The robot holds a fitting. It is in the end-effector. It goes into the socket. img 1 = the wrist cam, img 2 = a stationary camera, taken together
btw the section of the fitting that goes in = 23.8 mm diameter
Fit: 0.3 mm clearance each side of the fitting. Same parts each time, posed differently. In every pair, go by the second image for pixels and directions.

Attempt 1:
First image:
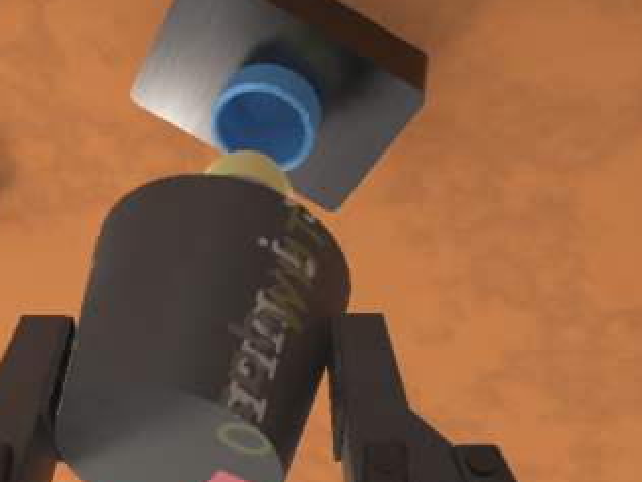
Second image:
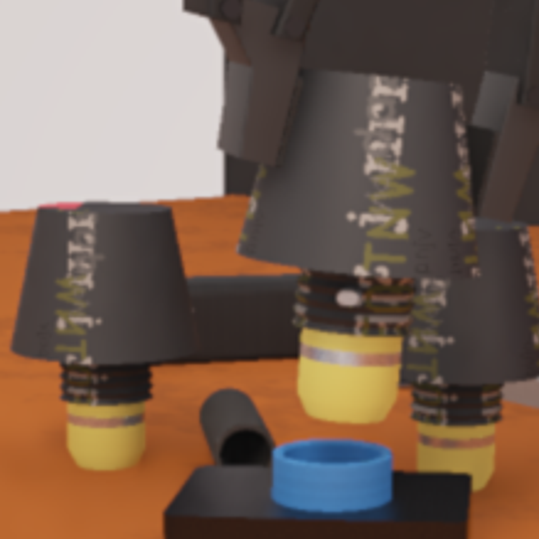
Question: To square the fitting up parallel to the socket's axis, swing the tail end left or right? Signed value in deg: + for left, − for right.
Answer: 4.1

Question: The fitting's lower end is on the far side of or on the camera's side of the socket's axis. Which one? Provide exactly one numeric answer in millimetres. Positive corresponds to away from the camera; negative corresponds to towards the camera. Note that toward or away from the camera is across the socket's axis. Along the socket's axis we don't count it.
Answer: -8.0

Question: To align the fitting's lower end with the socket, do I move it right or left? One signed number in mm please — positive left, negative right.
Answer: 2.9

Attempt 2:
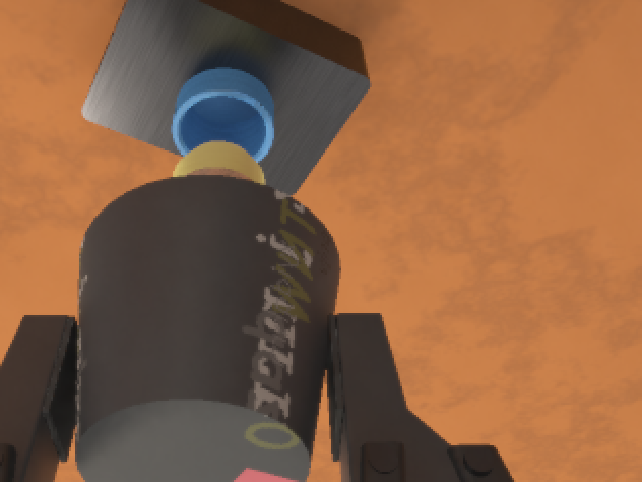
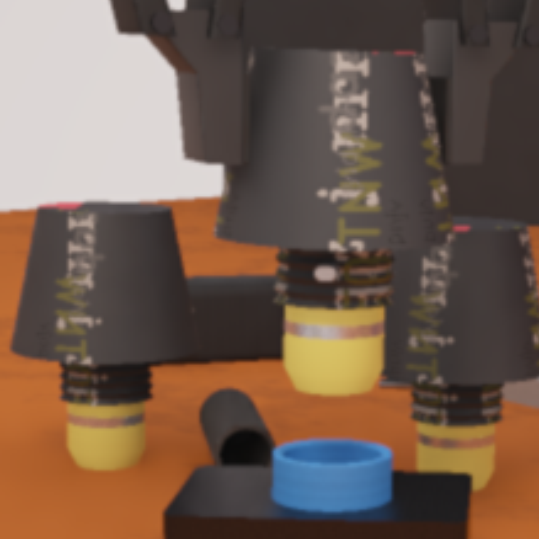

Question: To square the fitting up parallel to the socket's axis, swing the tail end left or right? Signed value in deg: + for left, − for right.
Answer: 0.0

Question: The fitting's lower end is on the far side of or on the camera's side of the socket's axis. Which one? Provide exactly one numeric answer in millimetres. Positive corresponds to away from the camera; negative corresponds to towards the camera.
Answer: 0.0

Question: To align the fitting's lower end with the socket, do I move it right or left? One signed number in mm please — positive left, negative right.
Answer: 0.0

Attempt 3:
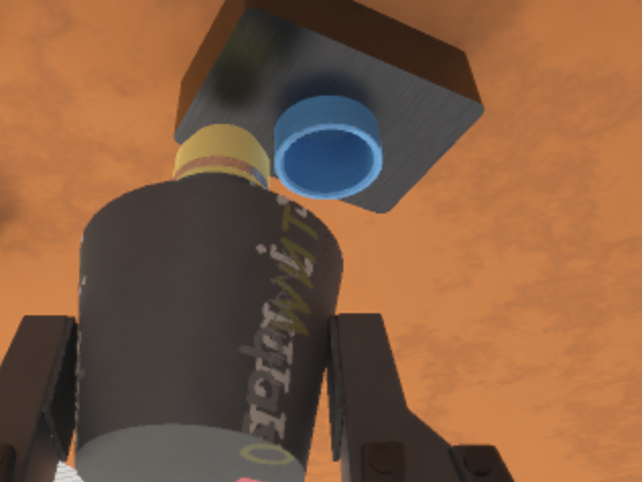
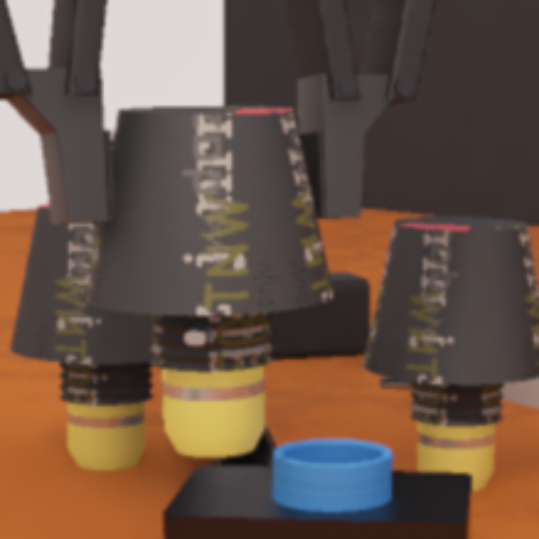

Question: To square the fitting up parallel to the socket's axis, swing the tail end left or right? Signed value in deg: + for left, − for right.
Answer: -1.6

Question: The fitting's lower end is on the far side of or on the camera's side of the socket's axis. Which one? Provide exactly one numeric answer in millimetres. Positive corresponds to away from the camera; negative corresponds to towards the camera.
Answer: -2.7

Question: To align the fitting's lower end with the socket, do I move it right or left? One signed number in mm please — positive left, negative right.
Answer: -28.2

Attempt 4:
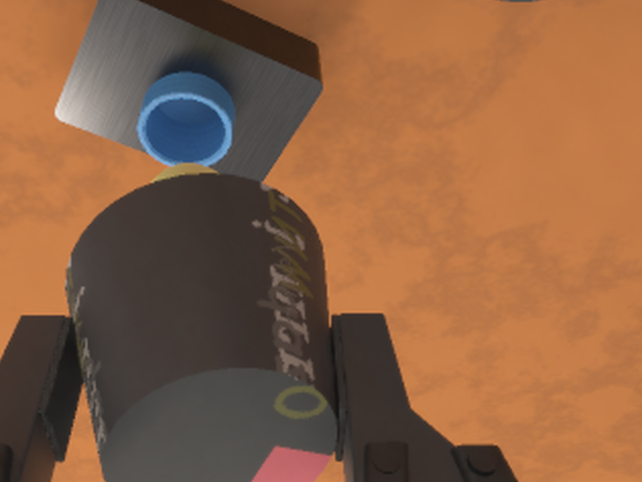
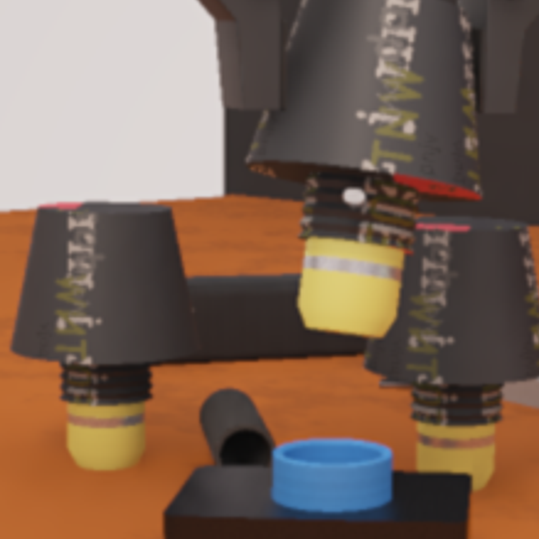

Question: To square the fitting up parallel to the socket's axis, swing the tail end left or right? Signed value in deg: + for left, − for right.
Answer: 6.7

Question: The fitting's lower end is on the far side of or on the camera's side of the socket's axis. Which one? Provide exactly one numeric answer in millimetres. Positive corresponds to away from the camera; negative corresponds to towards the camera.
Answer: 2.9

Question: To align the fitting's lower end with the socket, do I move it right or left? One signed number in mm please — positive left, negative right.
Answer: 2.4

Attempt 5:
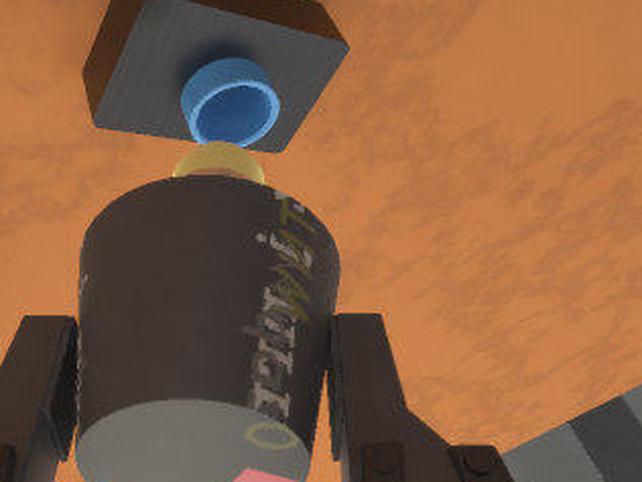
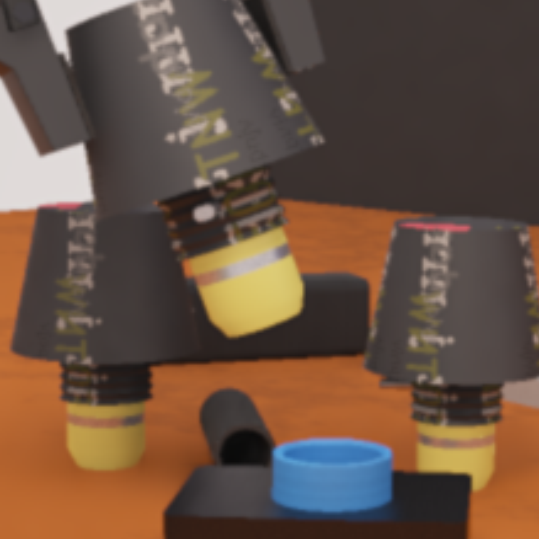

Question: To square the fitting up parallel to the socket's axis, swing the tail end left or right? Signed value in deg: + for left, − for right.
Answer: -20.4

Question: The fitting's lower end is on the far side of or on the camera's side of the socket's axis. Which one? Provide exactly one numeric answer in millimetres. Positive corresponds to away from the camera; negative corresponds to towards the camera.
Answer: 7.5

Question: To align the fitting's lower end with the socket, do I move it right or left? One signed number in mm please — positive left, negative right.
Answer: -16.9

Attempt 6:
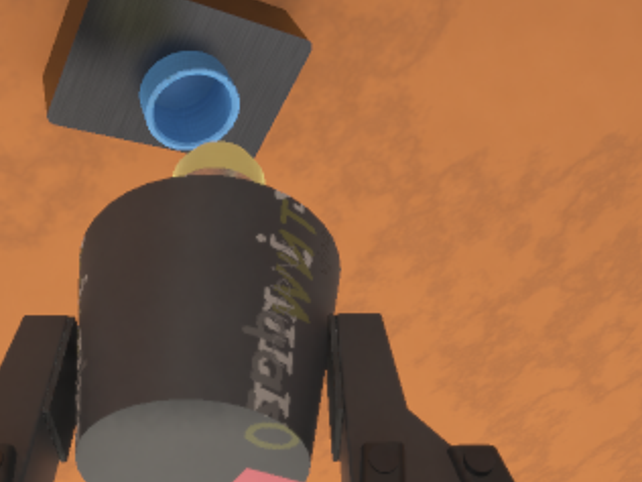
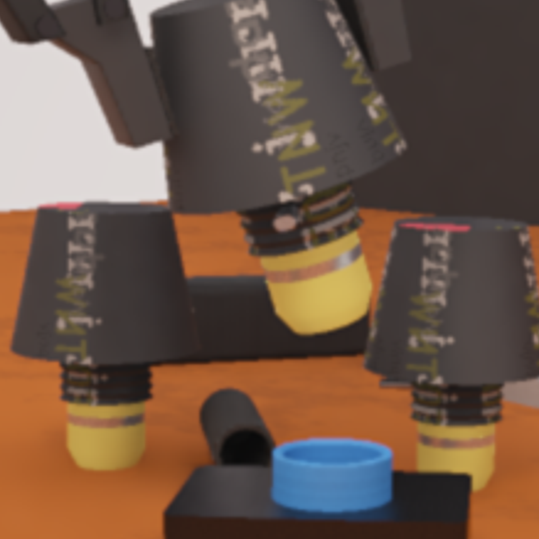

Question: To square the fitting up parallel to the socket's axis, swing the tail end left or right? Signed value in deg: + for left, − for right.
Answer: -16.2

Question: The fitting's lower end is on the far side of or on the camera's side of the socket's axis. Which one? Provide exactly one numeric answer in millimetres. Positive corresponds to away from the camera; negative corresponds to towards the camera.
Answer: 2.1

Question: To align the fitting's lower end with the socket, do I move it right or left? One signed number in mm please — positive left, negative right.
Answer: -1.1
